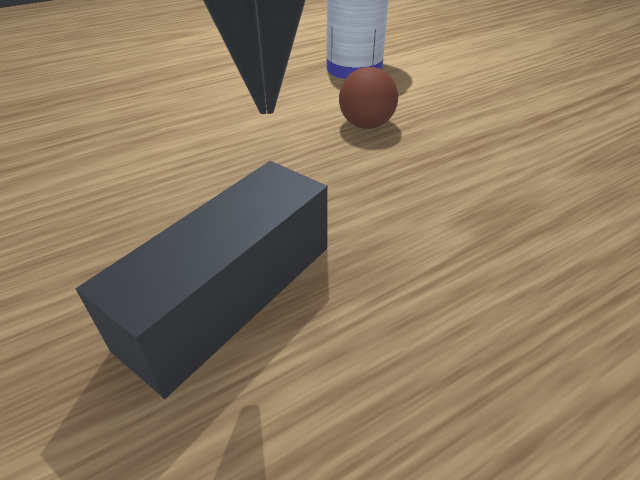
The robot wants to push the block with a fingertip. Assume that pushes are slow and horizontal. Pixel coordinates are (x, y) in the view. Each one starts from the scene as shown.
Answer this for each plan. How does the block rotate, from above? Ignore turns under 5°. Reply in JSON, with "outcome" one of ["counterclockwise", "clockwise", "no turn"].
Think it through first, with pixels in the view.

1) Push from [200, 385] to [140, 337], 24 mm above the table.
Center of mass: [223, 265]
Looking along the push, its line passes 62 mm left of the center of mass.
Pushing on the left turns it clockwise.
Answer: {"outcome": "clockwise"}

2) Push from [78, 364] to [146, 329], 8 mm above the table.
Center of mass: [223, 265]
Looking along the push, its line passes 1 mm right of the center of mass.
That leaves almost no lever to turn it.
Answer: {"outcome": "no turn"}

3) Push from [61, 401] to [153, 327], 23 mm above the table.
Center of mass: [223, 265]
The line of the push goes through the center of mass.
That leaves almost no lever to turn it.
Answer: {"outcome": "no turn"}

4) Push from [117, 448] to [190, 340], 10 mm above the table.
Center of mass: [223, 265]
The line of the push goes through the center of mass.
That leaves almost no lever to turn it.
Answer: {"outcome": "no turn"}
